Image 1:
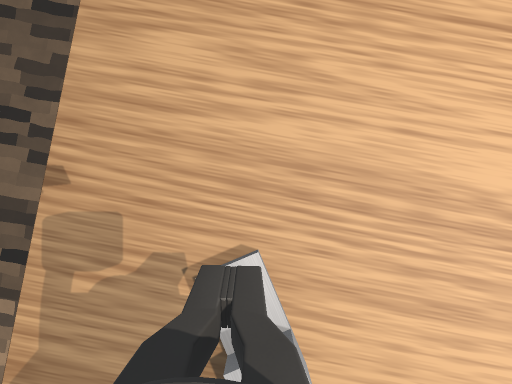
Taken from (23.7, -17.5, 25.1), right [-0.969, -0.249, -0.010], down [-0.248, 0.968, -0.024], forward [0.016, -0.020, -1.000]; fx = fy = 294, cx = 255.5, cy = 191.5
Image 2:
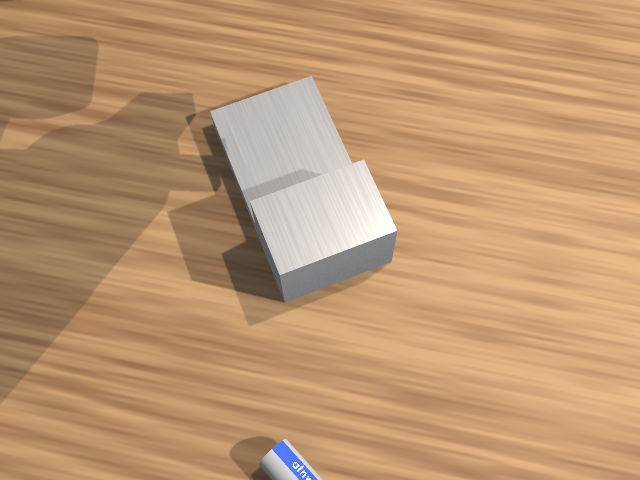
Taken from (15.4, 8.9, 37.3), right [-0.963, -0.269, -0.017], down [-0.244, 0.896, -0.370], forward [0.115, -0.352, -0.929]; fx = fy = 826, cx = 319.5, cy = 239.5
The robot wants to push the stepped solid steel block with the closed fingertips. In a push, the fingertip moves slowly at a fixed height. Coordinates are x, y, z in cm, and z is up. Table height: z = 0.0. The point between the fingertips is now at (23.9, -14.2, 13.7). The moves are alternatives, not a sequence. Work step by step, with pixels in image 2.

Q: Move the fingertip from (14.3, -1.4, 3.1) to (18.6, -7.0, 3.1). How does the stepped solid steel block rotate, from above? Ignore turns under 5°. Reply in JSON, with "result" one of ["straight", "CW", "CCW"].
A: Center of mass: (308, 202)
Path: (422, 327) to (357, 187)
Looking along the push, its line passes 2.1 cm right of the center of mass.
Pushing on the right turns it counterclockwise.
Answer: {"result": "CCW"}

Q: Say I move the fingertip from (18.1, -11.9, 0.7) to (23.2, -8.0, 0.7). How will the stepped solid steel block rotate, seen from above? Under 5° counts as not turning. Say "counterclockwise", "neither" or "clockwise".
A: Center of mass: (308, 202)
Path: (391, 125) to (273, 168)
Looking along the push, its line passes 2.7 cm right of the center of mass.
Pushing on the right turns it counterclockwise.
Answer: counterclockwise
